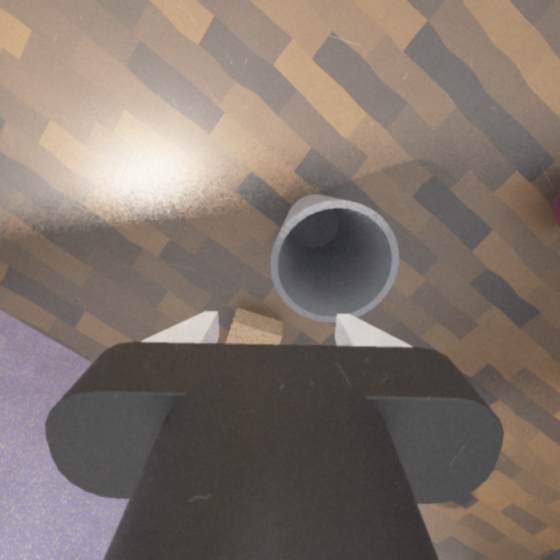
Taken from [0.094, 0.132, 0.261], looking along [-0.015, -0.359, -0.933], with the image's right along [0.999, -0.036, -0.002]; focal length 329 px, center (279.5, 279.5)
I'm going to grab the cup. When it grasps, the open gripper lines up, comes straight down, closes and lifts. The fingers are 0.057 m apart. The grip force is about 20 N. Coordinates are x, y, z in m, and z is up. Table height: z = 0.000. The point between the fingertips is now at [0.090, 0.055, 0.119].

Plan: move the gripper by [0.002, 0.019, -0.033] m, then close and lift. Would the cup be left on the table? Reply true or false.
false

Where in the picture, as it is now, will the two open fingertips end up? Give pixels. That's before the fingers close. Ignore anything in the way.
[228, 264] and [330, 266]

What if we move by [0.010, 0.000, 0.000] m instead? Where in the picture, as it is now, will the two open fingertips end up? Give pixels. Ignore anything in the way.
[239, 322] and [357, 324]
